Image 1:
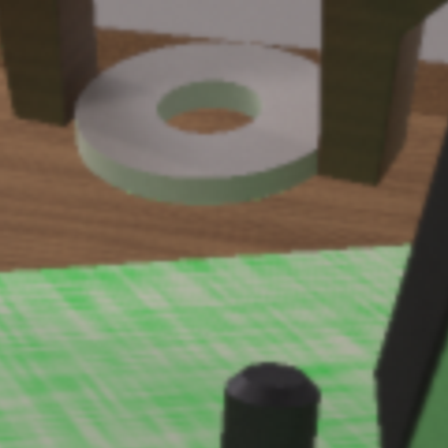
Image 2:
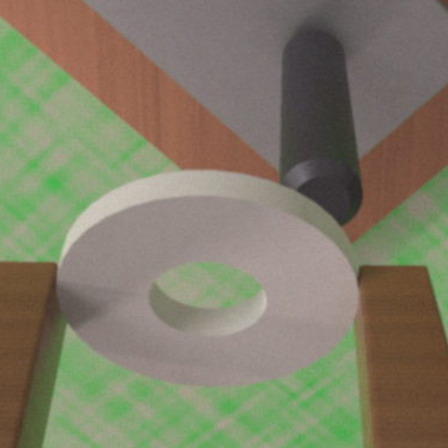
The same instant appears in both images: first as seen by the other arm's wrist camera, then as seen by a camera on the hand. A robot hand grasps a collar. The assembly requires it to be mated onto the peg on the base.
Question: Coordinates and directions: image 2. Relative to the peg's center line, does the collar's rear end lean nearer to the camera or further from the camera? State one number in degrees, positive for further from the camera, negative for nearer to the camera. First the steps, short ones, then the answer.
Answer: If it were straight, the collar would be seen about 35° from end-on
It's seen about 51° from end-on
Its rear end leans 51 - 35 = 16° further from the camera, so its leading end points nearer to the camera
So: 16

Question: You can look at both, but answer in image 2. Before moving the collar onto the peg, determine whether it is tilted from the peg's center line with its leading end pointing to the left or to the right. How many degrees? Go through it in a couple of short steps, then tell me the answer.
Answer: Leading end at [209, 272]
10 mm back along its center line: [204, 344]
If it were straight, that would be at [202, 326]
The difference has a component of 2.0 px to the right
At about 9.11 px/mm, that's 2.0 / 9.11 = 0.2 mm
Its rear end leans asin(0.2 / 10) = 1° that way, so its leading end points to the left
So: Left, 1°

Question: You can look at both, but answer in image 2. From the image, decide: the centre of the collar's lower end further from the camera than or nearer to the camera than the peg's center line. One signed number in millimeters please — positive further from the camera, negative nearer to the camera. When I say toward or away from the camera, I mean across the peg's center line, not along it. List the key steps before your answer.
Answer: Image 2: leading end at [209, 272], peg at [321, 202]
Image 1: leading end at [210, 134], peg at [274, 374]
Let g be the gap along the axis, d the offset away from image 2's camera, and s the offset to the right in image 2
s ≈ -14.4 mm
In image 2 it looks 7.6 mm out along the axis: 0.51 g + 0.85 d + 0.08 s = 7.6
In image 1 it looks 30.3 mm out along the axis: 0.93 g - 0.35 d - 0.13 s = 30.3
Solving: g = 28.1 mm, d = -6.6 mm
So: -6.6

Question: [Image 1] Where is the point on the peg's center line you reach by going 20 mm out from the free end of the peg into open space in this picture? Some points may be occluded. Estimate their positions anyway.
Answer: [288, 227]

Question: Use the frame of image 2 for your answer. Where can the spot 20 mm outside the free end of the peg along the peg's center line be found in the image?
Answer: [325, 283]

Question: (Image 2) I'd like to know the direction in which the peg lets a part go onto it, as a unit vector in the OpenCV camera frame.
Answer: [0.04, -0.40, 0.92]

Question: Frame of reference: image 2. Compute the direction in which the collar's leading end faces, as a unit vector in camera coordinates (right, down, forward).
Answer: [0.02, -0.63, 0.77]

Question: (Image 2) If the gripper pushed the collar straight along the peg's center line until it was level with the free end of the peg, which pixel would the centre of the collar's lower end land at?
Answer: [224, 159]

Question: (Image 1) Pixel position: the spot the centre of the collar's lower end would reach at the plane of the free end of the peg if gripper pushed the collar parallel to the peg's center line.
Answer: [194, 337]

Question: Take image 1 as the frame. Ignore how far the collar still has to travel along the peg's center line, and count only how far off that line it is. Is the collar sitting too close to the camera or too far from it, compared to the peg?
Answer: Too far

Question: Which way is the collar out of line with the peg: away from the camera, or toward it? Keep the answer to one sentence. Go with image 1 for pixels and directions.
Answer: It is out of line away from the camera.
